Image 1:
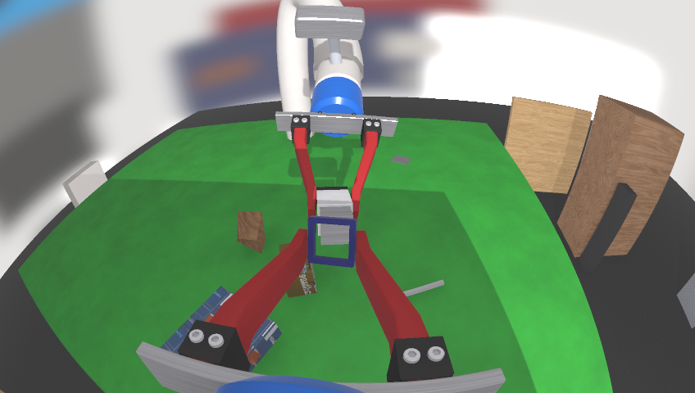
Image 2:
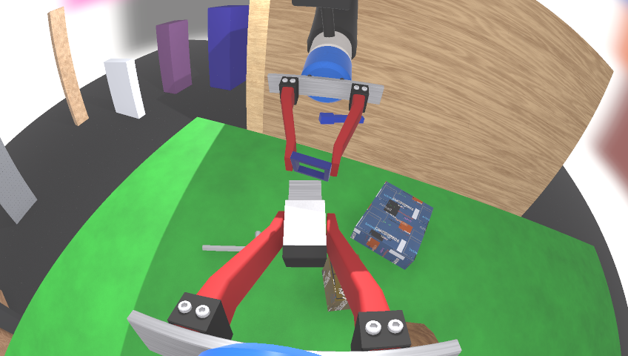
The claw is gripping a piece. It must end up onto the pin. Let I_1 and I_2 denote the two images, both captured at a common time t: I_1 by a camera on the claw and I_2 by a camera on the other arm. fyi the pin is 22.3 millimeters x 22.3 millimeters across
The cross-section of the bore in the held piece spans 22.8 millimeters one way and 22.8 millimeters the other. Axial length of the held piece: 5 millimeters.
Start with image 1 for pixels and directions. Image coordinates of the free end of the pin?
[336, 230]

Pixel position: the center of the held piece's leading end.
[333, 240]

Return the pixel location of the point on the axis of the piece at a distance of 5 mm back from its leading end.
[330, 242]

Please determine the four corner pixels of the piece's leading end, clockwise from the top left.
[310, 215], [357, 218], [355, 264], [310, 260]

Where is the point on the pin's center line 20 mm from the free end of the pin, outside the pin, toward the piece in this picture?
[339, 245]

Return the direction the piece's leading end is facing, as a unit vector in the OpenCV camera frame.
[0.21, -0.08, 0.97]

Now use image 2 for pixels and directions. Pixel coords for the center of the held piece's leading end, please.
[310, 170]

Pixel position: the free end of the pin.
[305, 188]

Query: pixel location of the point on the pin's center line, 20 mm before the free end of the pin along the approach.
[305, 166]

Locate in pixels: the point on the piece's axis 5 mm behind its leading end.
[312, 164]

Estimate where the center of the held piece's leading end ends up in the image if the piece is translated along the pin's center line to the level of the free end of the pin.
[310, 187]

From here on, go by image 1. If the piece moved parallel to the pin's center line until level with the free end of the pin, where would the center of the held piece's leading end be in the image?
[331, 229]

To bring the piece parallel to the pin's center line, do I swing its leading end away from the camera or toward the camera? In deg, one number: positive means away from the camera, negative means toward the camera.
-18.4

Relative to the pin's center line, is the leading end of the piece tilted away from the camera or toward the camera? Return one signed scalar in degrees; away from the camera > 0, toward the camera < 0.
+18.4

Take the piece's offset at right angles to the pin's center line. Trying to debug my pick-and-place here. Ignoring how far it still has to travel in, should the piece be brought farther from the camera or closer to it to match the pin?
Farther

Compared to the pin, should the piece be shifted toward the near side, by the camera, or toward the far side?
Toward the far side, 2 mm.

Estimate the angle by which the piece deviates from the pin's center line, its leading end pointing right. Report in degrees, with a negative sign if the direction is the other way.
+16.5

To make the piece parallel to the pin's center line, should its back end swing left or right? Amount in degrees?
Right, 16.5°

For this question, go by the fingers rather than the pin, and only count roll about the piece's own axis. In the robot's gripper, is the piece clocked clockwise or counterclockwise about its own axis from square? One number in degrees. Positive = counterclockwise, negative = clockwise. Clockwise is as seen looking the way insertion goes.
-0.4

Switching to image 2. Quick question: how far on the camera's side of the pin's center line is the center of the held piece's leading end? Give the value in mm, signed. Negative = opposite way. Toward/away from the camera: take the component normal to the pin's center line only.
+1

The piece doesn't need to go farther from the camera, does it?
Yes, it does.
